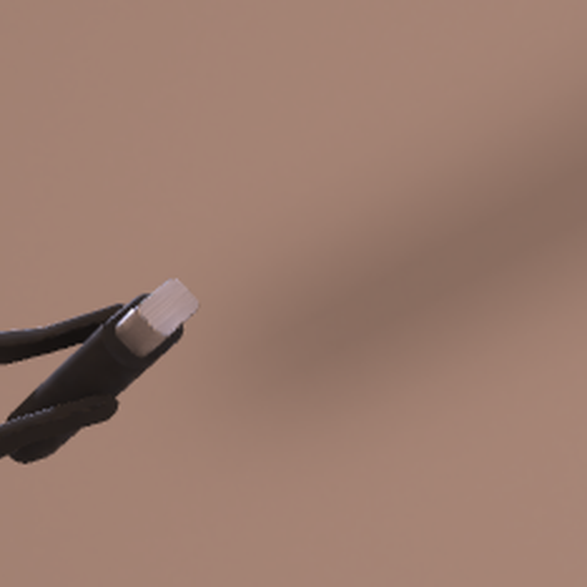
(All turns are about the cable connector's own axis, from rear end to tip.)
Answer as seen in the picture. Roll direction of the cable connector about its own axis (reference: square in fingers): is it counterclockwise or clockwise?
Clockwise
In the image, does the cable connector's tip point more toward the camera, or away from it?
Toward
